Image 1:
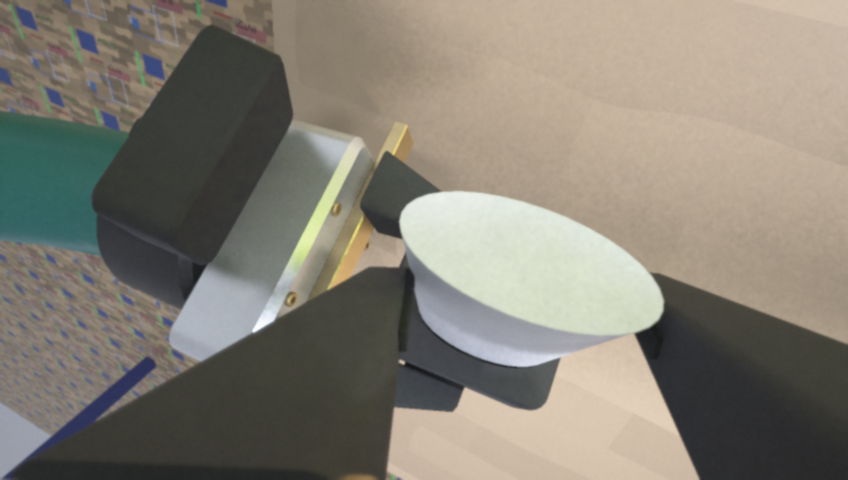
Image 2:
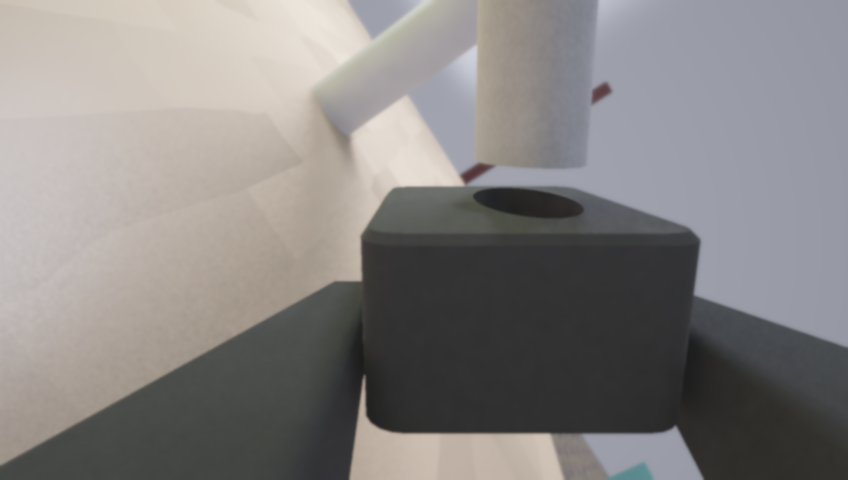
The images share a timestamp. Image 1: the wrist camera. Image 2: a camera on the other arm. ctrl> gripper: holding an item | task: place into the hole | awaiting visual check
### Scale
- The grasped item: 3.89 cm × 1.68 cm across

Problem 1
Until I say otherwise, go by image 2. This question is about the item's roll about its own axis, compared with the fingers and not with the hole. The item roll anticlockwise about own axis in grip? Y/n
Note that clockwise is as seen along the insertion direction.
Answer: No
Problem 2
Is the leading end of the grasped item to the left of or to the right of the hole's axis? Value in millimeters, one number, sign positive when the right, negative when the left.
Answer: 0.0
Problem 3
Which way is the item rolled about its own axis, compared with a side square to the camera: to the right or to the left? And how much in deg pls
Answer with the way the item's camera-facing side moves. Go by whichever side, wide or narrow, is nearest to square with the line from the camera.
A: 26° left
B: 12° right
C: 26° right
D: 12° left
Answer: B
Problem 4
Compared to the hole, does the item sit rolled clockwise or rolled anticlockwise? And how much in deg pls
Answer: 0°
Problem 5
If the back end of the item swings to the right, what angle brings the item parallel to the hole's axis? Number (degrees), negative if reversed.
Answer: 0
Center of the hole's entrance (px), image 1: (481, 330)
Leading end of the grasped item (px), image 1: (483, 327)
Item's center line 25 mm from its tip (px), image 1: (493, 311)
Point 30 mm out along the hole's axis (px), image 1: (492, 313)
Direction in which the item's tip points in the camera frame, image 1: [0.03, 0.31, 0.95]
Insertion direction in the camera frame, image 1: [0.03, 0.31, 0.95]
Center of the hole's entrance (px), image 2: (522, 199)
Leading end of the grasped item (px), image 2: (524, 161)
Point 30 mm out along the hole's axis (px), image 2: (531, 13)
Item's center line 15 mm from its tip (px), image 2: (528, 68)
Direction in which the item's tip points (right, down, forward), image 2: [0.00, 0.98, 0.22]
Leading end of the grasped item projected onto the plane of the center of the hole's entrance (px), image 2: (523, 199)
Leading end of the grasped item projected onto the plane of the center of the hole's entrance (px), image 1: (481, 330)
